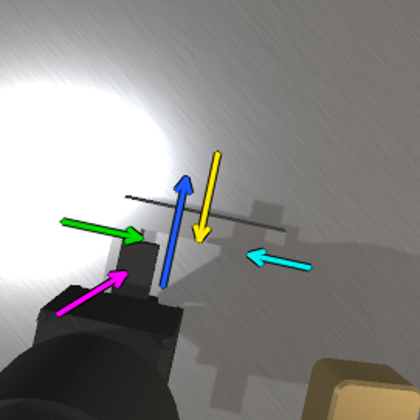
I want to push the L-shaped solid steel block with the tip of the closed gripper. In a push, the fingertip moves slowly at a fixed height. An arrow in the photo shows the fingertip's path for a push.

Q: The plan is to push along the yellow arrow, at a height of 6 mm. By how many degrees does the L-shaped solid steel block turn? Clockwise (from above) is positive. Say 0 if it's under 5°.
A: 18
